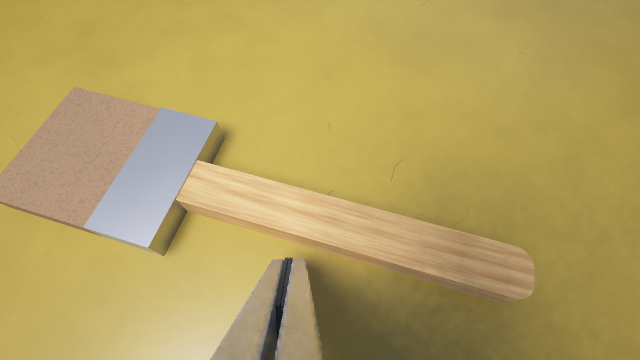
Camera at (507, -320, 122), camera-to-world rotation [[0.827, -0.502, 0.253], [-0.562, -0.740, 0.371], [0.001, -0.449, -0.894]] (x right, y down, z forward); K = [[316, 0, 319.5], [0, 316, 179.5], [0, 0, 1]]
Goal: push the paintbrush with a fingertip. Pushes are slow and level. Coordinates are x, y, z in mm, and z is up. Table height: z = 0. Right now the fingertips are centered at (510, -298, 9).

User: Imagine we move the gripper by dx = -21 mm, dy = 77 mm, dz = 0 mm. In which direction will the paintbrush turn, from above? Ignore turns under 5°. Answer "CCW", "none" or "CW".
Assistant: none

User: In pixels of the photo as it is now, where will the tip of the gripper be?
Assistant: (150, 146)

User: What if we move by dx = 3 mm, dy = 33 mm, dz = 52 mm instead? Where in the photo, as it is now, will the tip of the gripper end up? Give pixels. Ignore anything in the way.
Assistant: (208, 110)

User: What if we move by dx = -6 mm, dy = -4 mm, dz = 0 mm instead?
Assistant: (280, 294)

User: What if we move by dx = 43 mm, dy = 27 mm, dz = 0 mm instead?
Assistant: (343, 157)

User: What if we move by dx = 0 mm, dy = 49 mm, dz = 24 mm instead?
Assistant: (206, 135)

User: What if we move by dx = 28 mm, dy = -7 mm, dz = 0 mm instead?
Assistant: (365, 245)

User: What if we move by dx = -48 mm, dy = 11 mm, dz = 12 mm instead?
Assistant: (125, 328)
